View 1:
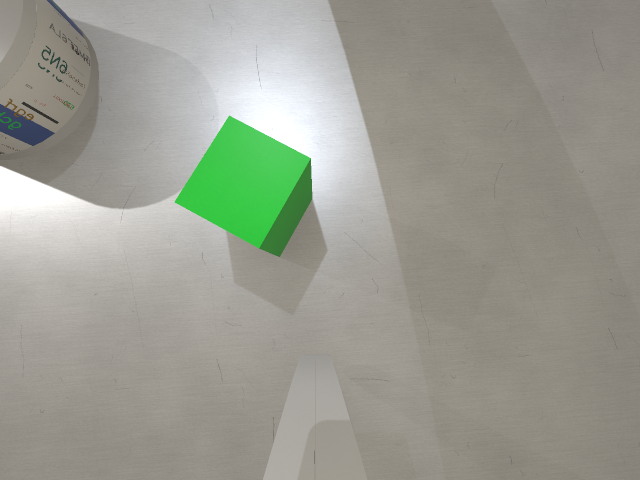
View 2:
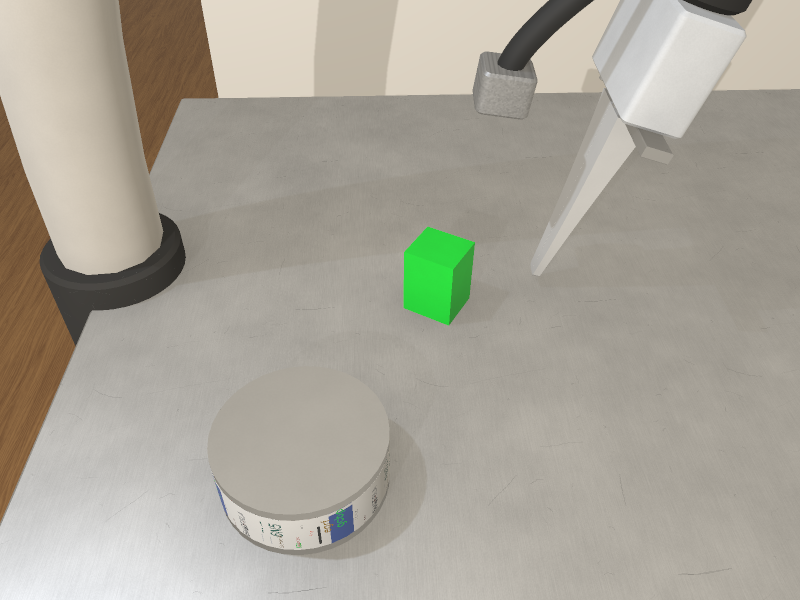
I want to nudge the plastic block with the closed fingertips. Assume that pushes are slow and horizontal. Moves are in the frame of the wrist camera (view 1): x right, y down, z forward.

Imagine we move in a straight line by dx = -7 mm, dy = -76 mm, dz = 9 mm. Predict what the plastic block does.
It slides, and turns counterclockwise by about 20° (seen from above).
